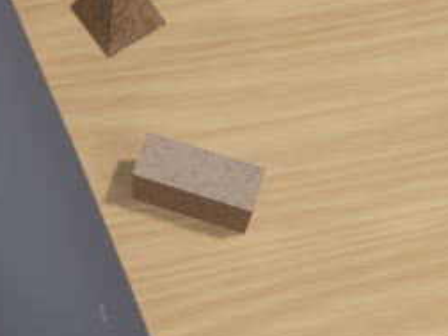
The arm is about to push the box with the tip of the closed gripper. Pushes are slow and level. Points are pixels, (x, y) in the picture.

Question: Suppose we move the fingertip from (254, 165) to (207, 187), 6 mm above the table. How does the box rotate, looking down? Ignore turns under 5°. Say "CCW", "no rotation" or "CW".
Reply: CW
